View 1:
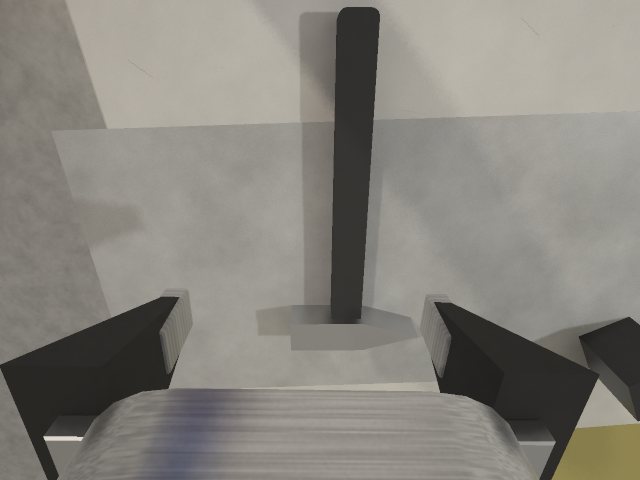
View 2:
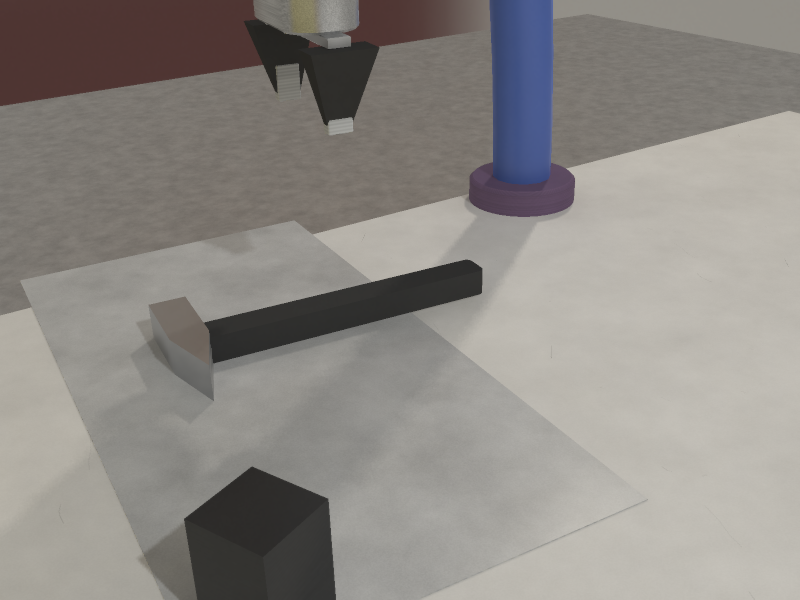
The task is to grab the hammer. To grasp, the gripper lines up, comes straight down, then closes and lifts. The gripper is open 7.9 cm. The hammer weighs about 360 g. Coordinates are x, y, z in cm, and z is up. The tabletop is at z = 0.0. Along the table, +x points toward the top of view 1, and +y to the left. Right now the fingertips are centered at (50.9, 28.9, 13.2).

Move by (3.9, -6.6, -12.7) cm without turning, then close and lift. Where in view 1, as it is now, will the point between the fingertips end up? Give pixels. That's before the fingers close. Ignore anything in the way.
(418, 132)

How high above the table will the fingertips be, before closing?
0.5 cm

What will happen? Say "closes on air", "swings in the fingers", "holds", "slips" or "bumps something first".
bumps something first
